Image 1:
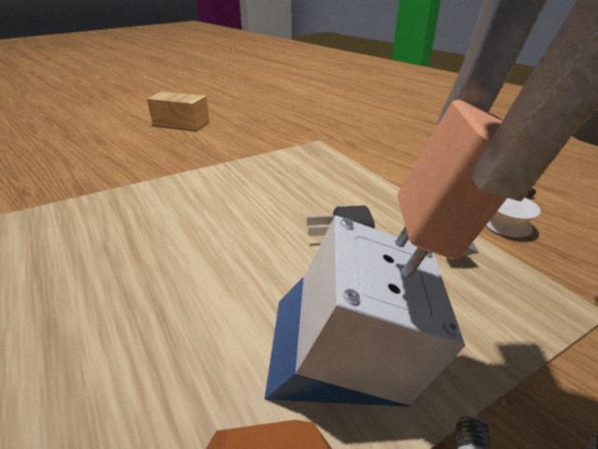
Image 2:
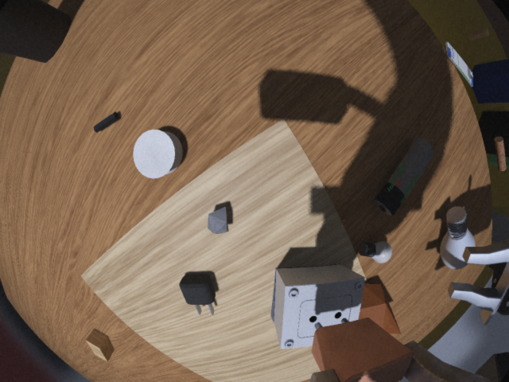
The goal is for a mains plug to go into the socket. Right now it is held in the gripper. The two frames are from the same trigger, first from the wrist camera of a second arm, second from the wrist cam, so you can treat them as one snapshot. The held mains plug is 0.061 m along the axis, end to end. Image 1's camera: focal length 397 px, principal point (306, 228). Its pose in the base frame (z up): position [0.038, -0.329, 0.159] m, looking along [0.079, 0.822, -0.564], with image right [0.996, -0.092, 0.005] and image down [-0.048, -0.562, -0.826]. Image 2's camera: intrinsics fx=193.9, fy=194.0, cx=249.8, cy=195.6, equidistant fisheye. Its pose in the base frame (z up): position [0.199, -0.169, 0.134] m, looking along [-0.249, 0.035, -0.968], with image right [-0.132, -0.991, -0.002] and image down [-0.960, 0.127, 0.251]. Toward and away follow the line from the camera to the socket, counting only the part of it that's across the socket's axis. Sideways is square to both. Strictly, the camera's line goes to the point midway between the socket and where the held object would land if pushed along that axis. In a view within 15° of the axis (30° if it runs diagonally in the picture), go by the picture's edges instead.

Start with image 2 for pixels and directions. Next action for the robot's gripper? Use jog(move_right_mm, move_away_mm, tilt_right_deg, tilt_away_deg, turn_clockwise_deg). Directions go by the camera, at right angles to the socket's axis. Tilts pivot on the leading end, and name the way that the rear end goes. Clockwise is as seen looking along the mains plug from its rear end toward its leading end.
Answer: jog(-0.4, 0.2, 0, 0, 0)
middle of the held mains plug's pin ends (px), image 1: (402, 258)
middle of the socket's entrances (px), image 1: (391, 273)
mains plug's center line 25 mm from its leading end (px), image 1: (435, 210)
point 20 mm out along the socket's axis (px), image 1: (415, 237)
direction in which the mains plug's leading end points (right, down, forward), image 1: [-0.36, 0.76, 0.54]
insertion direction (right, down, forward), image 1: [-0.35, 0.76, 0.54]
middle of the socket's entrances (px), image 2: (325, 317)
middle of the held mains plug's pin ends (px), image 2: (330, 322)
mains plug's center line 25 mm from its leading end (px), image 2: (346, 342)
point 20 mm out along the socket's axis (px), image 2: (337, 331)
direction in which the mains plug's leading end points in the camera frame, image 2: [-0.01, 0.11, 0.99]
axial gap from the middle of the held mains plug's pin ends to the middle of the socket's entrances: 8.6 mm
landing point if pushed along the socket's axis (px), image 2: (326, 316)
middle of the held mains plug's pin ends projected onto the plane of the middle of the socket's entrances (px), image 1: (392, 273)
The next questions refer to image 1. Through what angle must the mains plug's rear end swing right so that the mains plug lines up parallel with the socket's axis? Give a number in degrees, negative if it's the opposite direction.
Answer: 0
